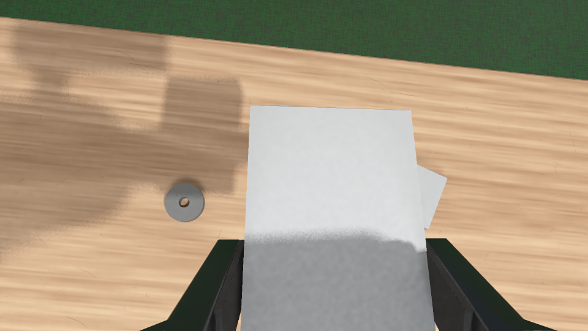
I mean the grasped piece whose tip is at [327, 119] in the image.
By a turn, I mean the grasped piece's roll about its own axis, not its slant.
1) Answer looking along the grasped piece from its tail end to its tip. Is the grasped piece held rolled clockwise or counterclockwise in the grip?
clockwise
